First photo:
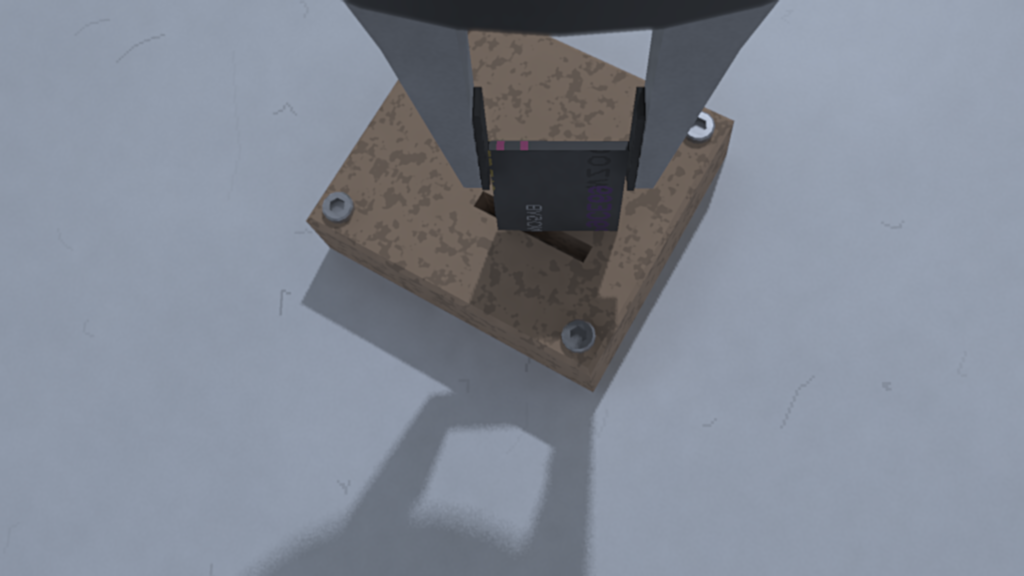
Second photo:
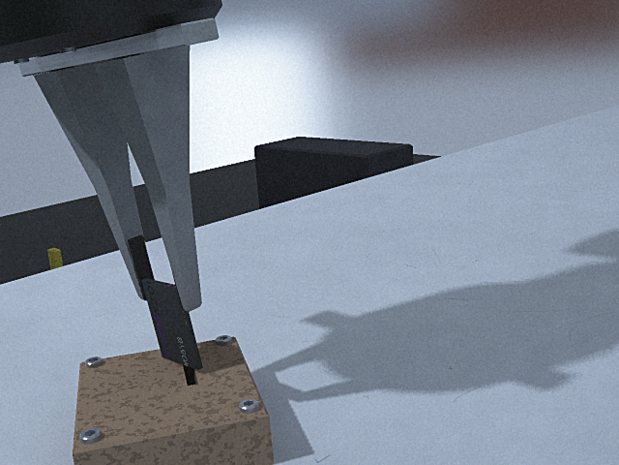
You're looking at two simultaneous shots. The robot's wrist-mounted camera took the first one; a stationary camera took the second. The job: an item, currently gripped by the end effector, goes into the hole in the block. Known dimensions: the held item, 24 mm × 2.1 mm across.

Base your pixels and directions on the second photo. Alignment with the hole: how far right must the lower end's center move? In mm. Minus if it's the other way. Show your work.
Lower end at (182, 362), hole at (189, 369)
Gap along the axis ≈ 1.1 mm
Pushed straight in, it lands at (182, 365)
Its miss has a component of 6.2 px left
Scale that way ≈ 2.76 px/mm
Offset = 6.2 / 2.76 = 2.2 mm
Final answer: 2.2
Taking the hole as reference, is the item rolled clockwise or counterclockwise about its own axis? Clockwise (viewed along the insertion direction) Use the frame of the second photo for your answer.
counterclockwise
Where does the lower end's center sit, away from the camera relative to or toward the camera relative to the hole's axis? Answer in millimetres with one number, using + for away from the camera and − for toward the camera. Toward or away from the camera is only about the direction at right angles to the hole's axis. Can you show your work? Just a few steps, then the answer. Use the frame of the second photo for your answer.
The second photo: lower end at (182, 362), hole at (189, 369)
The first photo: lower end at (557, 226), hole at (532, 226)
Let g be the gap along the axis, d the offset away from the second photo's camera, and s the offset to the right in the second photo
s ≈ -2.2 mm
In the second photo it looks 3.0 mm out along the axis: 0.91 g + 0.41 d = 3.0
In the first photo it looks -1.4 mm out along the axis: 0.36 g - 0.68 d - 0.64 s = -1.4
Solving: g = 1.2 mm, d = 4.7 mm
Final answer: 4.7
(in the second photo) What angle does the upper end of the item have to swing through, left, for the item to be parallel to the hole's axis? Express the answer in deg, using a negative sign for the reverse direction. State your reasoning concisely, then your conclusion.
Lower end at (182, 362)
30 mm back along its center line: (162, 287)
If it were straight, that would be at (172, 286)
The difference has a component of 10.0 px left
At about 2.83 px/mm, that's 10.0 / 2.83 = 3.5 mm
Its upper end leans asin(3.5 / 30) = 7° that way, so its lower end points right
Final answer: -7
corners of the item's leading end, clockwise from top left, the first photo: (498, 221), (617, 222), (617, 231), (497, 231)
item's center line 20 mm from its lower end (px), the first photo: (558, 179)
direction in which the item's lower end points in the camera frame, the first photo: [0.04, 0.37, 0.93]
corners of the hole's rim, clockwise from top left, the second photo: (180, 356), (190, 355), (198, 383), (187, 385)
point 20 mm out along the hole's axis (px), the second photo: (182, 318)
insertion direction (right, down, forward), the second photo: [0.07, 0.96, 0.26]
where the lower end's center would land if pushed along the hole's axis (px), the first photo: (558, 228)
